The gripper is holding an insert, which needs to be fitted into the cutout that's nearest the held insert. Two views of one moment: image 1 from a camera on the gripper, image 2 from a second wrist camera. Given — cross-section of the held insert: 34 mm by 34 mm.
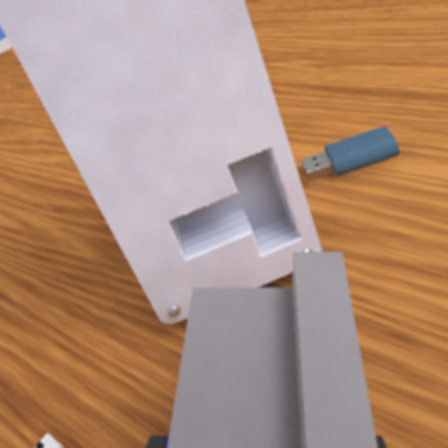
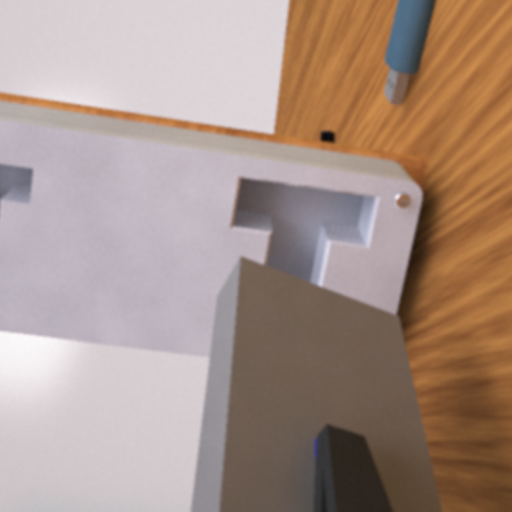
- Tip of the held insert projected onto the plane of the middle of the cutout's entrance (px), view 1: (226, 201)
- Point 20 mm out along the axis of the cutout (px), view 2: (304, 286)
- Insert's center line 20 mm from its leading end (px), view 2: (282, 434)
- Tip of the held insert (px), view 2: (282, 344)
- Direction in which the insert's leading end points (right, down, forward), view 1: [0.00, -0.46, 0.89]
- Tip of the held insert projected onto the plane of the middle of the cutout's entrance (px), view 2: (272, 248)
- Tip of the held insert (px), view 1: (266, 306)
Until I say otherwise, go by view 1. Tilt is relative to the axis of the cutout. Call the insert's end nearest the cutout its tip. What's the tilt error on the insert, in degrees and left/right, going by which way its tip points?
16° right
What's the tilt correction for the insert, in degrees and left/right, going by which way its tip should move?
16° left
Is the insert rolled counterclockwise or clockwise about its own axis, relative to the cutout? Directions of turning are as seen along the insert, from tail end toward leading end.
Clockwise
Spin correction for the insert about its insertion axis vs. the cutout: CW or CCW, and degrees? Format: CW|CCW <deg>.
CCW 16
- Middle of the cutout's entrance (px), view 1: (232, 218)
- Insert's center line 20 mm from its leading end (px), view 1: (266, 383)
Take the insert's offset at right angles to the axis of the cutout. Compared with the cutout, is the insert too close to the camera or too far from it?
Too close
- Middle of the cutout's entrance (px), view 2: (297, 252)
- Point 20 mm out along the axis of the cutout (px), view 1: (247, 257)
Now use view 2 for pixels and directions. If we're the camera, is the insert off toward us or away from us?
toward us
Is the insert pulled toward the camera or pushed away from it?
pulled
